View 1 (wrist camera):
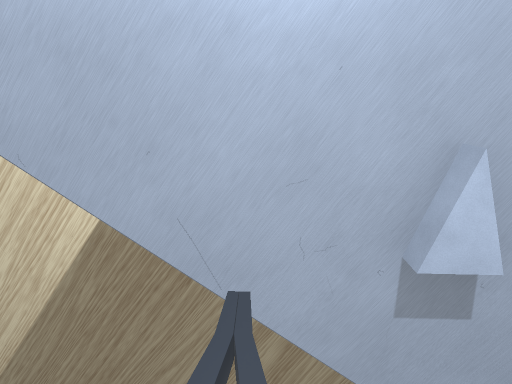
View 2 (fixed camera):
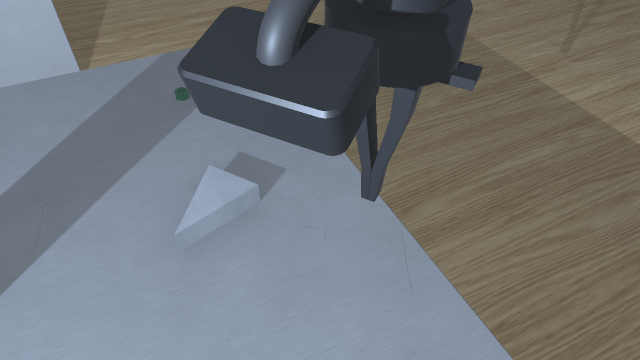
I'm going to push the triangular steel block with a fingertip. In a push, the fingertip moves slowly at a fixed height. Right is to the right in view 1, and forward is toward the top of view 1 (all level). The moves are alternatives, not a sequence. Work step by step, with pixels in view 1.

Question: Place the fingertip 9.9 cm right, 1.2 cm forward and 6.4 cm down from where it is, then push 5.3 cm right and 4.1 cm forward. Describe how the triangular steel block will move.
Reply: Center of mass: (457, 228)
Path: (400, 228) to (496, 166)
Looking along the push, its line passes 2.4 cm left of the center of mass.
Pushing on the left turns it clockwise.
Answer: It slides, and turns clockwise by about 25° (seen from above).

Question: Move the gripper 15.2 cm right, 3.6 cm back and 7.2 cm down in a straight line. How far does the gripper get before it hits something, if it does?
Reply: Path of the gripper's tip: (239, 302) to (462, 288)
Height above the table: 7.8 cm to 0.5 cm
Nothing is in the way.
Answer: All the way

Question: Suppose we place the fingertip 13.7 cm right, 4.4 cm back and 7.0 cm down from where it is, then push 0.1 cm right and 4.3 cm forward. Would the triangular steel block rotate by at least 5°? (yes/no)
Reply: Center of mass: (457, 228)
Path: (441, 298) to (451, 243)
Looking along the push, its line passes 0.1 cm right of the center of mass.
That leaves almost no lever to turn it.
Answer: no

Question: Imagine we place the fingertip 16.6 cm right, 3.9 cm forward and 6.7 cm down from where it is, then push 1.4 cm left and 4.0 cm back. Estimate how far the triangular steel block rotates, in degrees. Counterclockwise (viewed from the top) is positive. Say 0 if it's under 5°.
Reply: Center of mass: (457, 228)
Path: (511, 186) to (476, 244)
Looking along the push, its line passes 1.7 cm left of the center of mass.
Pushing on the left turns it clockwise.
Answer: -19

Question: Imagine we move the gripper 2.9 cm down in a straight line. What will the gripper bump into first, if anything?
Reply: Path of the gripper's tip: (239, 302) to (242, 271)
Height above the table: 7.8 cm to 4.9 cm
Nothing is in the way.
Answer: Nothing

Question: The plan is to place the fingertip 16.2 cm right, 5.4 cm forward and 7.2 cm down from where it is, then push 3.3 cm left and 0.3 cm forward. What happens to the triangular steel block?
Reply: Center of mass: (457, 228)
Path: (505, 161) to (452, 156)
Looking along the push, its line passes 4.5 cm right of the center of mass.
Pushing on the right turns it counterclockwise.
Answer: It slides, and turns counterclockwise by about 20° (seen from above).

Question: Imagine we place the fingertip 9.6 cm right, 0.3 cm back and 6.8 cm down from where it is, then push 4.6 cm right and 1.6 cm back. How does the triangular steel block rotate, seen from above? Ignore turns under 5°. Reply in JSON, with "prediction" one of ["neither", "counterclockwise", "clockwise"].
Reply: Center of mass: (457, 228)
Path: (390, 246) to (456, 269)
Looking along the push, its line passes 2.7 cm right of the center of mass.
Pushing on the right turns it counterclockwise.
Answer: {"prediction": "counterclockwise"}

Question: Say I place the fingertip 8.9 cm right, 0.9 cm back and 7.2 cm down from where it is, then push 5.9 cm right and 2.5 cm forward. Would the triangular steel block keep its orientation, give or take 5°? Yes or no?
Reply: Center of mass: (457, 228)
Path: (377, 251) to (471, 218)
The line of the push goes through the center of mass.
The fingertip meets that side 42° from head-on, so it slides along it, and the force ends up right of the center of mass.
That turns it counterclockwise.
Answer: No
